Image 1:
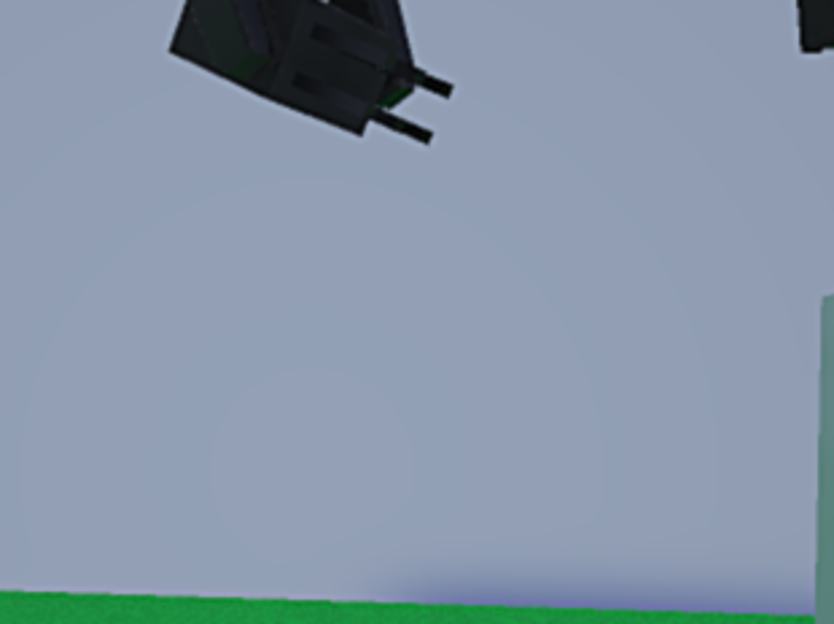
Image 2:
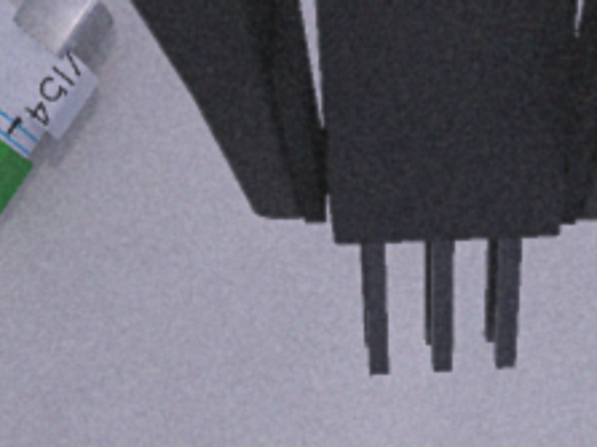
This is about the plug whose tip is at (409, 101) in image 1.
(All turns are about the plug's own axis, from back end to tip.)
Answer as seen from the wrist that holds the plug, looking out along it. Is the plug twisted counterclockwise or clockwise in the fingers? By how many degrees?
Counterclockwise, 7°
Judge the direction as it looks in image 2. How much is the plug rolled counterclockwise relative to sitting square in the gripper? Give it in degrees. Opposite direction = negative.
7
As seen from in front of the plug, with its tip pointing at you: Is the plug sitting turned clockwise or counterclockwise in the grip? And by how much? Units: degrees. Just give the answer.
Clockwise, 7°
